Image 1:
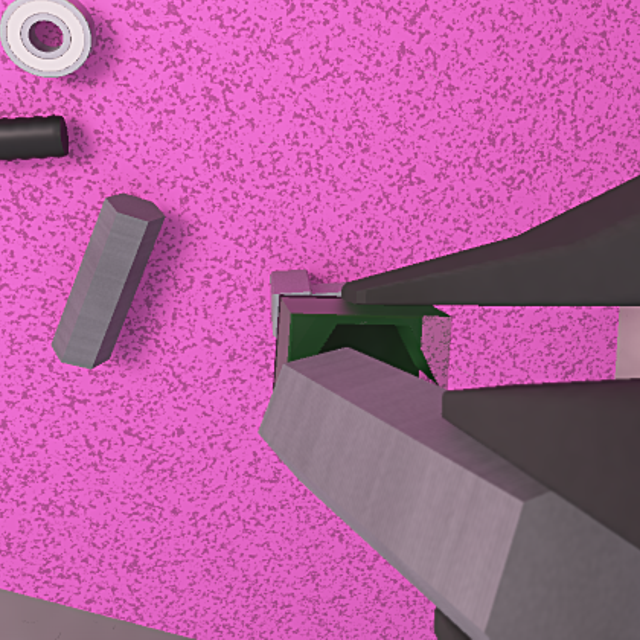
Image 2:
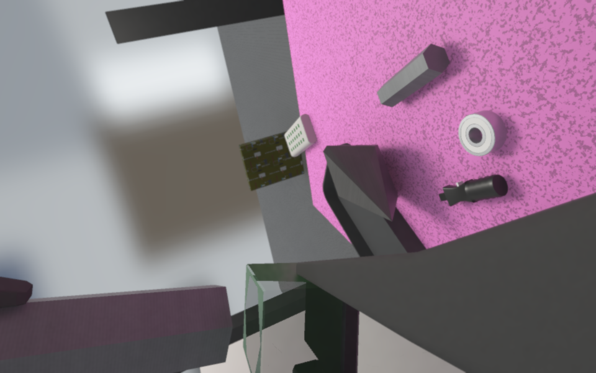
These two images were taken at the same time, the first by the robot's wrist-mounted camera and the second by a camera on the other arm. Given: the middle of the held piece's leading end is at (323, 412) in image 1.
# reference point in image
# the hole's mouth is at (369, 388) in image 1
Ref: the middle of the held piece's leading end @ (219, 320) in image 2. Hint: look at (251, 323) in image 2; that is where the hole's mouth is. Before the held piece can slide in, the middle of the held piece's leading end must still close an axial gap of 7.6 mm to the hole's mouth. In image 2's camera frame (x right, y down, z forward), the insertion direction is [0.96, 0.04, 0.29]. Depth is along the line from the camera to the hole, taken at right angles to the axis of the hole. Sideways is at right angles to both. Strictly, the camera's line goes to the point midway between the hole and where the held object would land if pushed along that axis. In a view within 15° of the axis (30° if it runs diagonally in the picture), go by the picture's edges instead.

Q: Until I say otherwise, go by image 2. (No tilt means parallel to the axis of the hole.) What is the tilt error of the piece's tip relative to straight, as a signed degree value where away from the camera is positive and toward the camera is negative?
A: +13°

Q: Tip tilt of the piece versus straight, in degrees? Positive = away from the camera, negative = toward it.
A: +13°

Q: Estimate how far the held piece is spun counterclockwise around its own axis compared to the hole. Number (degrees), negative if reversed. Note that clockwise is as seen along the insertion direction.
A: 12

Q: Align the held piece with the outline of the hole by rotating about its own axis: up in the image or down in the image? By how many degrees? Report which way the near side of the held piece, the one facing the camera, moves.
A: 12 degrees down

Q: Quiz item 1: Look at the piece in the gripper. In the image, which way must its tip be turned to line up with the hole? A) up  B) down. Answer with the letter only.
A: B

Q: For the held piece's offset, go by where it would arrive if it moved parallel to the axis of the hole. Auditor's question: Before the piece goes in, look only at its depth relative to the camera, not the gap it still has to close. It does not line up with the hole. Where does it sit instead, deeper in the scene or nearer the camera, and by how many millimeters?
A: Deeper in the scene, 9 mm

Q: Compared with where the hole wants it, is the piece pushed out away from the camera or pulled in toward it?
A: Pushed out

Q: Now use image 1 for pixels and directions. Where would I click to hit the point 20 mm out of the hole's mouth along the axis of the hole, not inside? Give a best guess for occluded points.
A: (395, 422)

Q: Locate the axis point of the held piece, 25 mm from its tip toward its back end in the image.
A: (393, 458)

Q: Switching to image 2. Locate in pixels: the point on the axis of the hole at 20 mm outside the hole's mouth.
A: (169, 329)

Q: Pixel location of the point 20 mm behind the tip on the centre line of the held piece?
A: (140, 331)

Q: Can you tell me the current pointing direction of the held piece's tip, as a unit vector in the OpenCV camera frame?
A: [0.86, 0.08, 0.50]

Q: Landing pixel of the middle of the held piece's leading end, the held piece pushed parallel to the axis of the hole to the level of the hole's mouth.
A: (246, 318)

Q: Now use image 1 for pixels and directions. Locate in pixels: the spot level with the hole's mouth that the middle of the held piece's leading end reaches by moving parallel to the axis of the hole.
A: (317, 400)

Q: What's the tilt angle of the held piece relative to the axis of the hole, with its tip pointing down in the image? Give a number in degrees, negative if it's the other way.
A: 1
